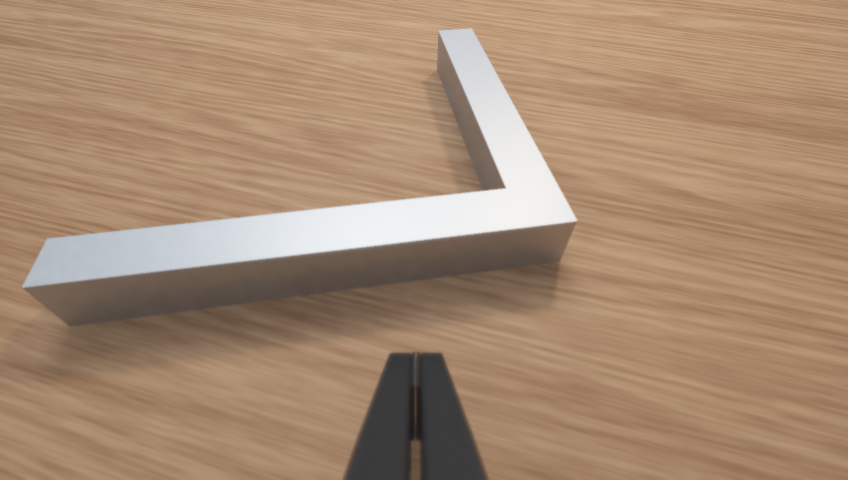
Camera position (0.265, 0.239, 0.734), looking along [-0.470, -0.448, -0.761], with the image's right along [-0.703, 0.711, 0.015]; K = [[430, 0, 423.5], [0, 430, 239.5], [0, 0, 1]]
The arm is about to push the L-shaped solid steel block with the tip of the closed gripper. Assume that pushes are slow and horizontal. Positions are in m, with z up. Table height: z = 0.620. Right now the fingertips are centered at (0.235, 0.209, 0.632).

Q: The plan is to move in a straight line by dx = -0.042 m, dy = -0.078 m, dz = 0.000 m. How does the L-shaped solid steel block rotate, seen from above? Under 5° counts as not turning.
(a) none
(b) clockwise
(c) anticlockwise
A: b

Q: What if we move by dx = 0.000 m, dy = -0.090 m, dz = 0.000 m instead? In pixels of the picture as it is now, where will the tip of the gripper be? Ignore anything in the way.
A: (229, 195)
